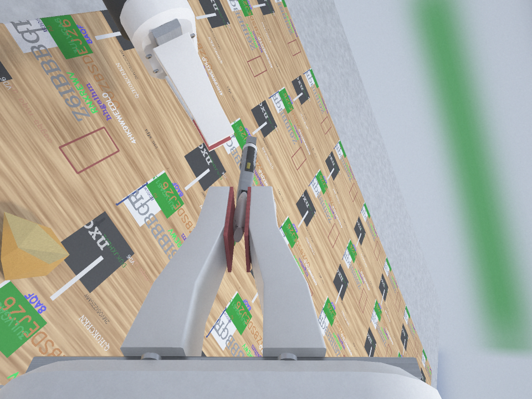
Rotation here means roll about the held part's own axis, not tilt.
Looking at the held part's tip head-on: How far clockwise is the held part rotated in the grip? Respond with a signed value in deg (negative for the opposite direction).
-11
